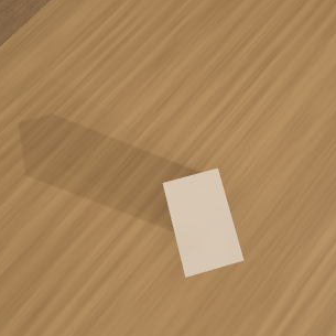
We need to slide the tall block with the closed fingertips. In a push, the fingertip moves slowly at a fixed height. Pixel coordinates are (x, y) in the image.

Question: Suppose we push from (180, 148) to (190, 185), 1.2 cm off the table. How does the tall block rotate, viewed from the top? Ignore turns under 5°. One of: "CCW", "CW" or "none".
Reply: none
